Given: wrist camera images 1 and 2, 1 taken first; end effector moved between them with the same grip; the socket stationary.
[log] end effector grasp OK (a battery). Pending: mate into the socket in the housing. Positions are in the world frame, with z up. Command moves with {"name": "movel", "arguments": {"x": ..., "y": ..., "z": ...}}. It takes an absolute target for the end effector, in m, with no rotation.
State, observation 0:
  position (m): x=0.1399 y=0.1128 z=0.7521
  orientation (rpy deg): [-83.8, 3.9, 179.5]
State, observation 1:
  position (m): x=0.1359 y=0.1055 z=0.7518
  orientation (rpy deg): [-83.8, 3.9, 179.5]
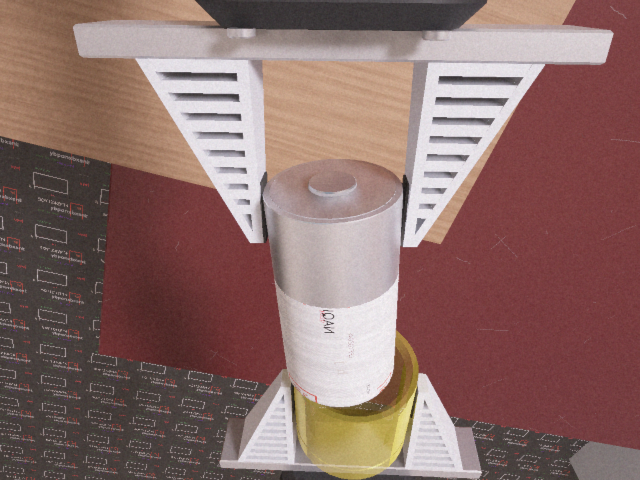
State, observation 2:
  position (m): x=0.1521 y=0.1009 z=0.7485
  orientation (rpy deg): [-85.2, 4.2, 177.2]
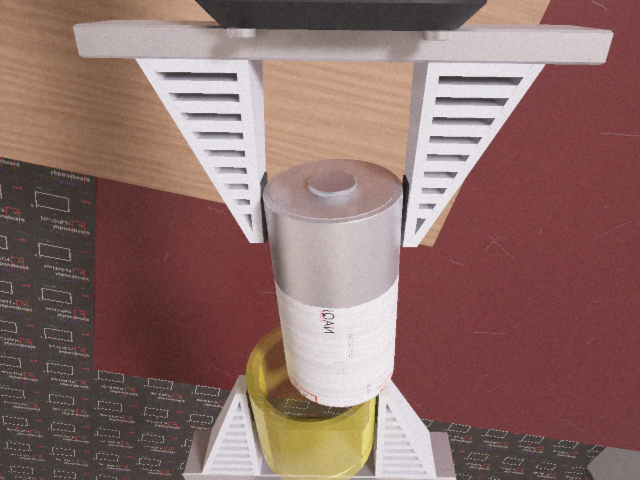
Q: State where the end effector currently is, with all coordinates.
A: x=0.1521 y=0.1009 z=0.7485

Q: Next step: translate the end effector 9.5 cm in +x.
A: {"name": "movel", "arguments": {"x": 0.2471, "y": 0.1009, "z": 0.7485}}
